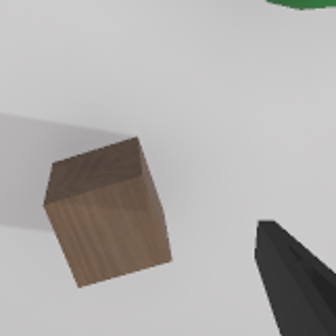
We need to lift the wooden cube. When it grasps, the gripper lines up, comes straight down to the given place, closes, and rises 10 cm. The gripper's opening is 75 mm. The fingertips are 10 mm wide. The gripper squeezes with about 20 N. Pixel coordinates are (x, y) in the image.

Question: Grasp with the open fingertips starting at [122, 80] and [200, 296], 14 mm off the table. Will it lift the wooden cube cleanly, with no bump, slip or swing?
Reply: Yes.
